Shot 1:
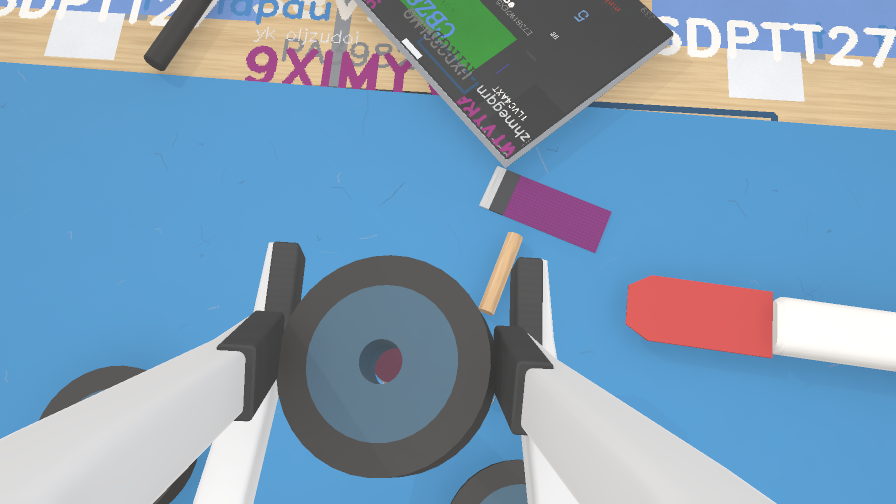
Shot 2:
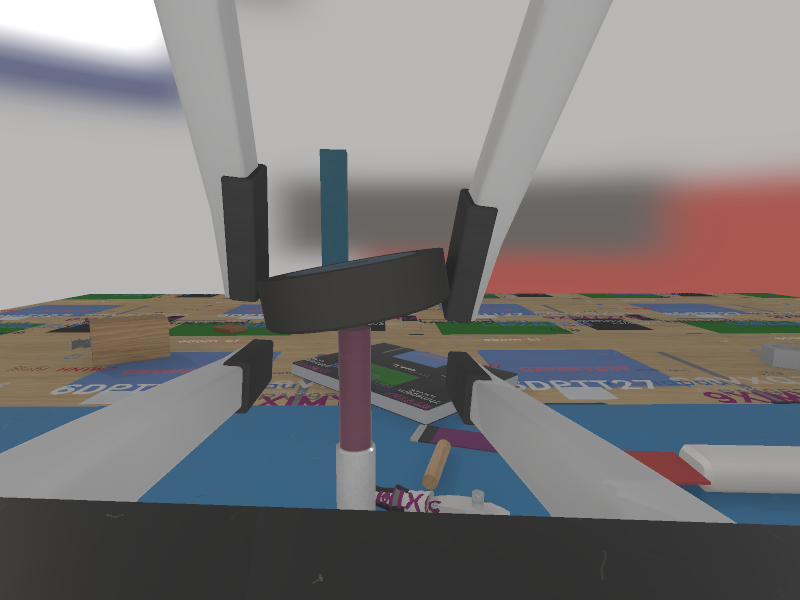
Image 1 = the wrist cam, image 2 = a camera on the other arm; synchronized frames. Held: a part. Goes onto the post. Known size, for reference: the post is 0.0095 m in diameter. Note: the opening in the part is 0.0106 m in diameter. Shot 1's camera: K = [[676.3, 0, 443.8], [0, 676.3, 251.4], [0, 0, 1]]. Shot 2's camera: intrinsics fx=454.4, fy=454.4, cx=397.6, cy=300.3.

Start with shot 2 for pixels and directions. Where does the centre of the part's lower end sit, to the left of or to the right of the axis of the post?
right
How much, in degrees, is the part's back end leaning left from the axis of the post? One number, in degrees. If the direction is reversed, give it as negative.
10
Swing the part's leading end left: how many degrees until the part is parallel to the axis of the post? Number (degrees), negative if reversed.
10
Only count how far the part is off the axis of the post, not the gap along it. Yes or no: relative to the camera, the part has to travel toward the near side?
No
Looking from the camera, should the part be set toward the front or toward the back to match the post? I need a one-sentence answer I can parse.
It should be set toward the back.
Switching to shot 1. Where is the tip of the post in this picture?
[391, 364]
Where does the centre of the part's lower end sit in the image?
[395, 369]
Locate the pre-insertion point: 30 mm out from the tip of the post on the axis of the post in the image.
[378, 346]
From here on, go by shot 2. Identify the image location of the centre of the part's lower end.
[359, 310]
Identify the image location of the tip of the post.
[354, 327]
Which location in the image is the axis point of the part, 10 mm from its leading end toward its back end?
[353, 275]
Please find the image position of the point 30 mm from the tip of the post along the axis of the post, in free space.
[353, 222]
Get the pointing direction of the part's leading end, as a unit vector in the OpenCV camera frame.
[0.17, 0.98, 0.14]
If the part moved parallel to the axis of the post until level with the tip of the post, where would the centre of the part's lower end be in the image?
[359, 328]
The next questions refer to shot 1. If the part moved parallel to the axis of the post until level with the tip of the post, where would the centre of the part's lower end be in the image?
[396, 371]
